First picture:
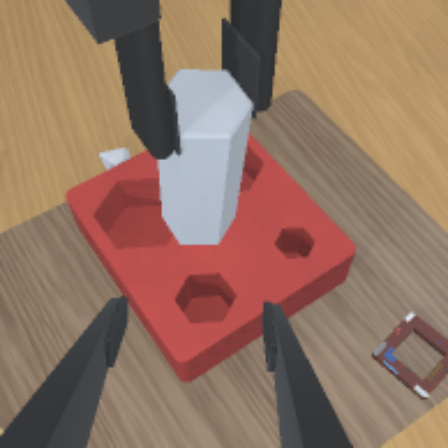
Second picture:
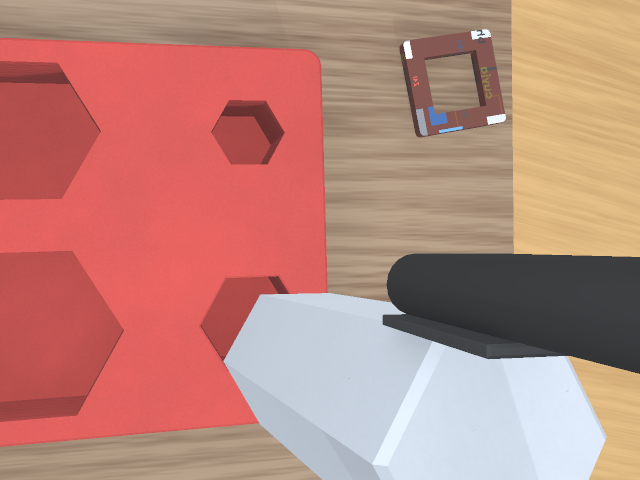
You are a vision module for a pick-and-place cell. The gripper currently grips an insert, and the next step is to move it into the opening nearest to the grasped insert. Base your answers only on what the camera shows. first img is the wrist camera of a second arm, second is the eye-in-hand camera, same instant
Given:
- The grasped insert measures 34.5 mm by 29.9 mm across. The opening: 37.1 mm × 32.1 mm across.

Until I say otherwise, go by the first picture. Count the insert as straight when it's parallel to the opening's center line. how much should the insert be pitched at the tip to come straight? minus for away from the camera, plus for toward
+6°
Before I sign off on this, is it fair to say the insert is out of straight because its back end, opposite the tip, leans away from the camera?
No
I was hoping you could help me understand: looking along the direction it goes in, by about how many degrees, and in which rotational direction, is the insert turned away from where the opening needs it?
2° clockwise
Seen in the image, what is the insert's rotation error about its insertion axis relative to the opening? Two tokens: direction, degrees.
clockwise 2
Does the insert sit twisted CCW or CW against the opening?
It sits twisted 2° CW.
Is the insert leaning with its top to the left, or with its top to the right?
Top to the right
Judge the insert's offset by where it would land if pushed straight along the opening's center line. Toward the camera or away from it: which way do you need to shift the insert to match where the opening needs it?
Toward
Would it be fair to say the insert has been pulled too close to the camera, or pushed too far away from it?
pushed
